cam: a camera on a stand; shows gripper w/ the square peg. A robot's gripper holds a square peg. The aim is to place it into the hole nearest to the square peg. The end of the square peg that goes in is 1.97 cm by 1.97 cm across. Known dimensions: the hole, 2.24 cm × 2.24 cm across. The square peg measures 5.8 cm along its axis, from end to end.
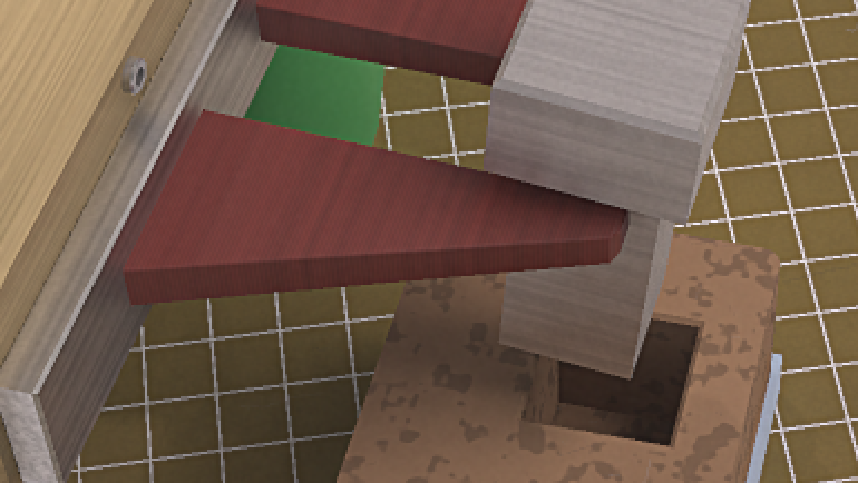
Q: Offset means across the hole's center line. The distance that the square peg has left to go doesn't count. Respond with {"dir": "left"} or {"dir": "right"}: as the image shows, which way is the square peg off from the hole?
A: {"dir": "left"}
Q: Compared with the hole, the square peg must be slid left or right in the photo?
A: Right
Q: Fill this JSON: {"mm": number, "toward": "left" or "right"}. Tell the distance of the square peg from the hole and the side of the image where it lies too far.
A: {"mm": 4.3, "toward": "left"}
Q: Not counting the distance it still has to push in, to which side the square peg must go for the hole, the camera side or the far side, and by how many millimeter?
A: To the camera side, 0.8 mm.
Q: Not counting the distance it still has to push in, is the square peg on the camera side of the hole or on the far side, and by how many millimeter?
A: On the far side, 0.8 mm.
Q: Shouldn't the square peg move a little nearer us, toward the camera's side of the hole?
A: Yes
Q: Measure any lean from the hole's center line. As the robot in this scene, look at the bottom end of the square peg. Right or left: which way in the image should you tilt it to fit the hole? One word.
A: right
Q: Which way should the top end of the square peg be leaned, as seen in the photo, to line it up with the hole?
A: Left
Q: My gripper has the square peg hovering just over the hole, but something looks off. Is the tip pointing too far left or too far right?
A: Too far left.
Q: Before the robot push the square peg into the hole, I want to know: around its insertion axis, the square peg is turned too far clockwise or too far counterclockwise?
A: Too far clockwise
